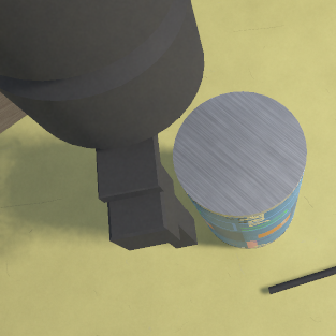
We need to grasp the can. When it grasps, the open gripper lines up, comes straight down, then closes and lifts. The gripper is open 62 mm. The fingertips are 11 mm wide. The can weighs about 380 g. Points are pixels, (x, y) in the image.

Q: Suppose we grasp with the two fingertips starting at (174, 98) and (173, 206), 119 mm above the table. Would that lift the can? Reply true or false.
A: false
